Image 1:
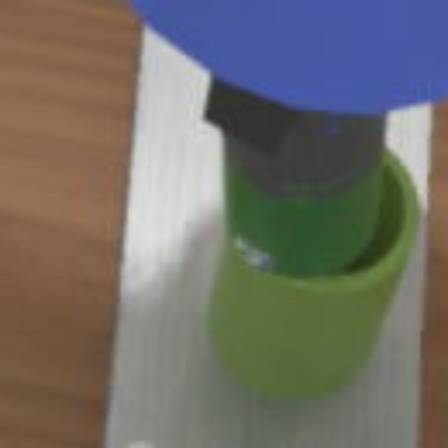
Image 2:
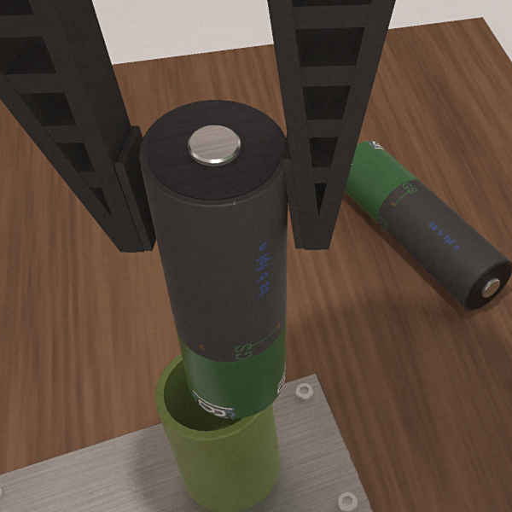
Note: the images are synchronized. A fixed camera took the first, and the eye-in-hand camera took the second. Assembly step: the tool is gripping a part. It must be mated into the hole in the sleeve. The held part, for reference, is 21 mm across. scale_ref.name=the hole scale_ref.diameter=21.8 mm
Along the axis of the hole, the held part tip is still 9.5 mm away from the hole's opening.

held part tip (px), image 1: [300, 208]
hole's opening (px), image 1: [327, 205]
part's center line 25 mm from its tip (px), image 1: [303, 128]
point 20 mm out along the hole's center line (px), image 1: [347, 140]
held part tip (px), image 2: [236, 374]
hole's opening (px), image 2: [212, 387]
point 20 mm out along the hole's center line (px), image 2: [199, 337]
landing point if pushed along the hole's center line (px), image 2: [241, 396]
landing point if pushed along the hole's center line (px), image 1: [291, 238]

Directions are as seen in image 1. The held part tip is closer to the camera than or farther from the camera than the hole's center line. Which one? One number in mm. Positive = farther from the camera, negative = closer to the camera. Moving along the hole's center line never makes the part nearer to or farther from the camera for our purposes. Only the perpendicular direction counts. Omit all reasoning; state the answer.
-6.4

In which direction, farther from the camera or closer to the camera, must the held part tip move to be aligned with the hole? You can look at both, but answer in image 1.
farther

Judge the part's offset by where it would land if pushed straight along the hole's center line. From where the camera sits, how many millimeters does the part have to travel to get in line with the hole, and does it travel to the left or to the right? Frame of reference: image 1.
3.4 mm, to the right

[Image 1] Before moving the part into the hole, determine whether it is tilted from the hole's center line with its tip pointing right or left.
right

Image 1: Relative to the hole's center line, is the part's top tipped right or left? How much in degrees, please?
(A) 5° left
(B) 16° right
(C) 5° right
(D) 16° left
A

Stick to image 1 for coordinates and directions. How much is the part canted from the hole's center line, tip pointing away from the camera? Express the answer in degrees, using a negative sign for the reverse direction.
3

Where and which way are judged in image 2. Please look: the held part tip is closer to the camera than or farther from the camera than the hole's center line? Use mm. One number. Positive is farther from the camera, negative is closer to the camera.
-4.2
